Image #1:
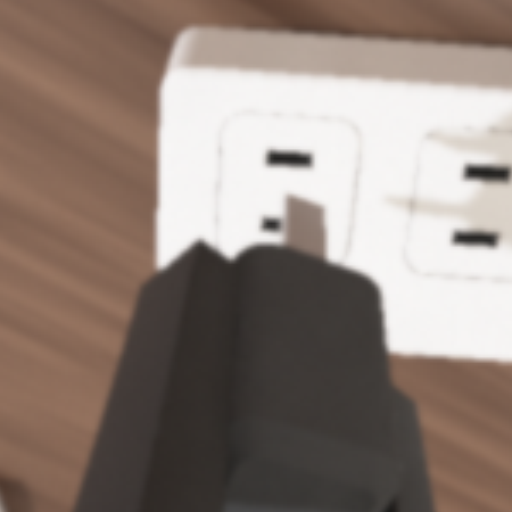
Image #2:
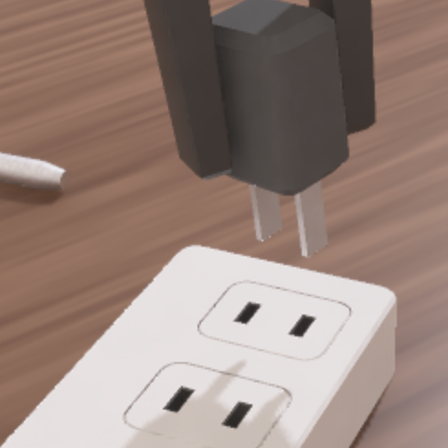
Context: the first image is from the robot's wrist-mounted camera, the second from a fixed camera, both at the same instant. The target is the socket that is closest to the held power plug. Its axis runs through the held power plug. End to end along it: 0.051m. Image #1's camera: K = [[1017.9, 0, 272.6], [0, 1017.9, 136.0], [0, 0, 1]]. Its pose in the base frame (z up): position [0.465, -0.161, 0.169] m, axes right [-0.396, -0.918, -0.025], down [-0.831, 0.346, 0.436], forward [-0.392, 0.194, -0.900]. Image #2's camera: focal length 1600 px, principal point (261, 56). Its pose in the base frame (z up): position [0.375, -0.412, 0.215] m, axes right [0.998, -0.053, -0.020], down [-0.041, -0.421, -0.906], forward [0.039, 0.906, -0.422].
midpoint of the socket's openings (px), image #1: (286, 192)
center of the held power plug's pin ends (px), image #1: (287, 233)
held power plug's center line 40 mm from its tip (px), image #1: (282, 446)
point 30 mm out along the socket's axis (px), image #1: (284, 296)
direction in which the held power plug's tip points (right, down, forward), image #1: [0.02, -0.53, 0.85]
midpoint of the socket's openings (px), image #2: (274, 319)
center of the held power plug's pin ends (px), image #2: (292, 243)
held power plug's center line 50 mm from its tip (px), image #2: (263, 20)
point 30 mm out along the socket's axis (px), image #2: (272, 197)
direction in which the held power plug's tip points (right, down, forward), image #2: [0.12, 0.91, 0.39]
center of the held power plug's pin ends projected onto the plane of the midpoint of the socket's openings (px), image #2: (293, 323)
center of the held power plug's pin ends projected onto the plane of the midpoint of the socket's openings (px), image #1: (288, 170)
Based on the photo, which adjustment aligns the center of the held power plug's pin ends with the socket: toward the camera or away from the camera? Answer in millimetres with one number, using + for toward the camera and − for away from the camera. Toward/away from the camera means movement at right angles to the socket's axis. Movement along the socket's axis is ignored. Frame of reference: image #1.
-4.3
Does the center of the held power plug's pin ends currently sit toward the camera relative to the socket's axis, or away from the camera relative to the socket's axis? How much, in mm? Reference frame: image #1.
toward, 4.3 mm
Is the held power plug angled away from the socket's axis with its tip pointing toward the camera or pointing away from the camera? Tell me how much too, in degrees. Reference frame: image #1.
toward, 6 deg
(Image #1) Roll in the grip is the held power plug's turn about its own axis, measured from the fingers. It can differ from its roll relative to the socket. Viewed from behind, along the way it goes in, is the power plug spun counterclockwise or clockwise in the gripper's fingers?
counterclockwise
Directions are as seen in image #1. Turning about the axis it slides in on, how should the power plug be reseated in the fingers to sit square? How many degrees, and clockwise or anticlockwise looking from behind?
22 degrees clockwise
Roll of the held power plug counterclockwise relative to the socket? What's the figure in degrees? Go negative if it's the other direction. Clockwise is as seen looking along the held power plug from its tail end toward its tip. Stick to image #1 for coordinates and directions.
-19
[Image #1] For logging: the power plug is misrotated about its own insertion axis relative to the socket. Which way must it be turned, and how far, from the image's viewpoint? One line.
counterclockwise 19 degrees
